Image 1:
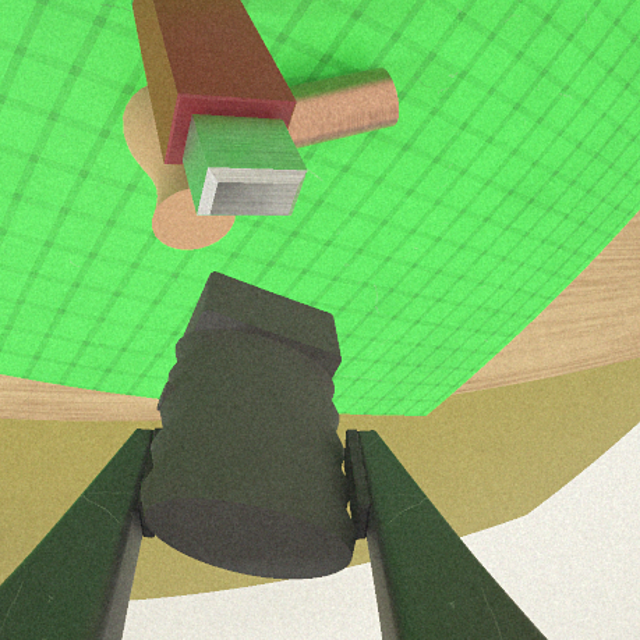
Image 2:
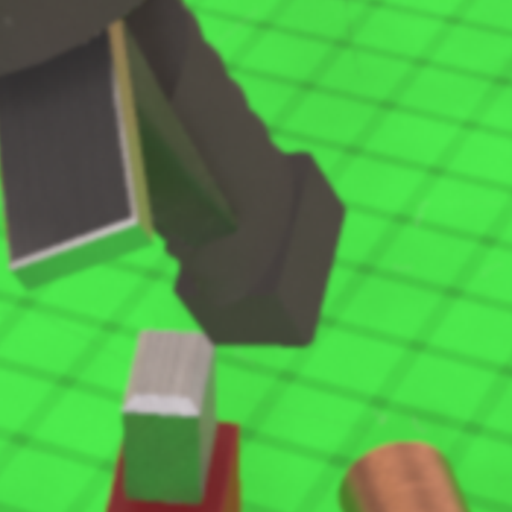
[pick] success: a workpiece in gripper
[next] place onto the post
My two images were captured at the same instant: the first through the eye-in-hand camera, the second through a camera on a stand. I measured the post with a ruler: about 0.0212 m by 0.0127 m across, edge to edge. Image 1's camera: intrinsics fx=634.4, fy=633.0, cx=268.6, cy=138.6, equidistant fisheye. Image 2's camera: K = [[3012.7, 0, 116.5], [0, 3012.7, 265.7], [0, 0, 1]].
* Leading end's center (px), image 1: [257, 328]
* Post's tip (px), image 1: [254, 199]
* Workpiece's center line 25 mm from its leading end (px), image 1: [255, 403]
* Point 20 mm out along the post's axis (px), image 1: [281, 271]
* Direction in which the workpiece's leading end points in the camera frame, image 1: [0.00, -0.24, 0.97]
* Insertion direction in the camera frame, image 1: [-0.26, -0.59, 0.77]
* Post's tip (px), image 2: [168, 363]
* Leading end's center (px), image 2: [279, 276]
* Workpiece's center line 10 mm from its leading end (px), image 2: [256, 242]
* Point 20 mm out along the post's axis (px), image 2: [165, 265]
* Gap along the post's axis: 19.0 mm
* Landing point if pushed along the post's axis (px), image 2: [280, 370]
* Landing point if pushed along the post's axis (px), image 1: [236, 261]
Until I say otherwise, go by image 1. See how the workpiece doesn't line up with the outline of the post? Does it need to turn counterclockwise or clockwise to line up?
counterclockwise
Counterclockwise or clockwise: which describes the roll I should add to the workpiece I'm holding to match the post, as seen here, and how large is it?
Counterclockwise, 11°.
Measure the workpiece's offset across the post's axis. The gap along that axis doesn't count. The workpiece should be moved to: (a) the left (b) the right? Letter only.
b
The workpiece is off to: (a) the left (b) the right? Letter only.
a
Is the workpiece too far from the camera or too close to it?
Too far from the camera, by 16.5 mm.
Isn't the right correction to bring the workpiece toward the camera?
Yes
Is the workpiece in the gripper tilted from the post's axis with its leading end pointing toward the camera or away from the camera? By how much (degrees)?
27° away
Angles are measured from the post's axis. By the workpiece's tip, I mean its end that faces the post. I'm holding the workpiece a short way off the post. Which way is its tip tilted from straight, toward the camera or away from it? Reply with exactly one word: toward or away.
away
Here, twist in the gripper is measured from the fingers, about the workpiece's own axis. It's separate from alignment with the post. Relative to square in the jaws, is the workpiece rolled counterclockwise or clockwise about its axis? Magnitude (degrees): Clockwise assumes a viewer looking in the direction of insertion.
23° clockwise
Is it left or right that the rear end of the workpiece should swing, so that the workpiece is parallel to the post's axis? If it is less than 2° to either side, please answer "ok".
Right
